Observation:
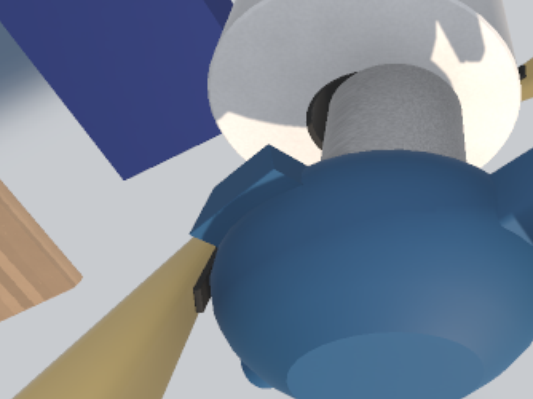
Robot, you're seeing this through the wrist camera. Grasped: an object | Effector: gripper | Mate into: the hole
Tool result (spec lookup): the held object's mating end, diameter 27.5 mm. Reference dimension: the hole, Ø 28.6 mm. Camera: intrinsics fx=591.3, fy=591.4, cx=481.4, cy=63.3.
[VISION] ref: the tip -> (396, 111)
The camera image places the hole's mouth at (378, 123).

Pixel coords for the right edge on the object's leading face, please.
(457, 113)

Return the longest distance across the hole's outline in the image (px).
133

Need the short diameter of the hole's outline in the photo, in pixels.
93

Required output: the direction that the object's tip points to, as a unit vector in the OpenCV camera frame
[-0.09, -0.63, 0.77]

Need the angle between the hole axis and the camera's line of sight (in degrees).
45

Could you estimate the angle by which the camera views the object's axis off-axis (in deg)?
44

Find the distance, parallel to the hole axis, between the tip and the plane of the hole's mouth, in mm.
1.5 mm

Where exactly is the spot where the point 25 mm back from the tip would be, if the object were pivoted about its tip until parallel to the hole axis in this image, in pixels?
(394, 208)

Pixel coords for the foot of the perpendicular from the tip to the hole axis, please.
(378, 128)

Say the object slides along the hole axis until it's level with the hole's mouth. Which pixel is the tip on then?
(396, 106)

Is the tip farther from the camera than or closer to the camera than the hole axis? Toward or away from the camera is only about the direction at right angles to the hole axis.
Closer

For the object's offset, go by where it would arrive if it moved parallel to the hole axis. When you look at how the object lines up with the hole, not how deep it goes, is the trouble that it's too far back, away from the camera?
No

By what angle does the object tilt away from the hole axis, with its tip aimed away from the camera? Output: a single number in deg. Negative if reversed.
0
